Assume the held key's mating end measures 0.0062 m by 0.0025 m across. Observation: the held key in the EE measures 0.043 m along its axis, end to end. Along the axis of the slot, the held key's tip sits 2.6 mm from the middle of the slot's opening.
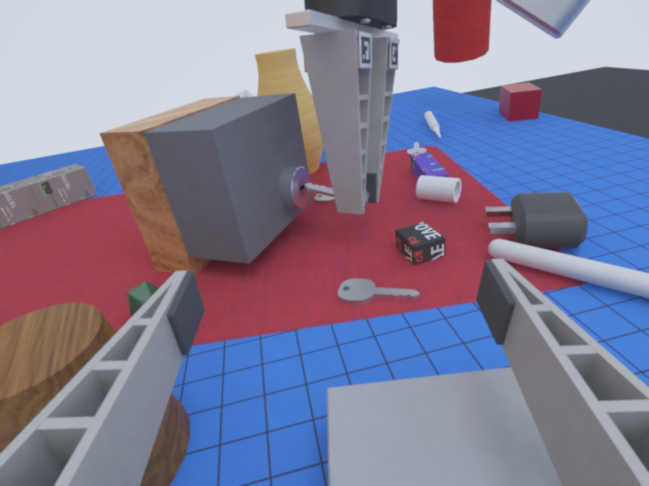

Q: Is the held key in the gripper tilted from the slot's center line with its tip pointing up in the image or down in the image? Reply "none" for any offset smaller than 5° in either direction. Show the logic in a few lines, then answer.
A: Tip at (305, 185)
30 mm back along its center line: (348, 196)
If it were straight, that would be at (347, 186)
The difference has a component of 9.8 px down in the image
At about 1.56 px/mm, that's 9.8 / 1.56 = 6.3 mm
Its rear end leans asin(6.3 / 30) = 12° that way, so its tip points up in the image
Final answer: up
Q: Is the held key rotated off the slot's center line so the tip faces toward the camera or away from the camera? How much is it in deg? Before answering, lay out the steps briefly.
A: Tip at (305, 185)
30 mm back along its center line: (348, 196)
If it were straight, that would be at (347, 186)
The difference has a component of 2.9 px away from the camera
At about 0.56 px/mm, that's 2.9 / 0.56 = 5.2 mm
Its rear end leans asin(5.2 / 30) = 10° that way, so its tip points toward the camera
Final answer: 10° toward
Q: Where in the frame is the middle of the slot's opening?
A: (302, 187)
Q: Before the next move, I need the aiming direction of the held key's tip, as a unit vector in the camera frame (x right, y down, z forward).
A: [-0.95, -0.26, 0.19]
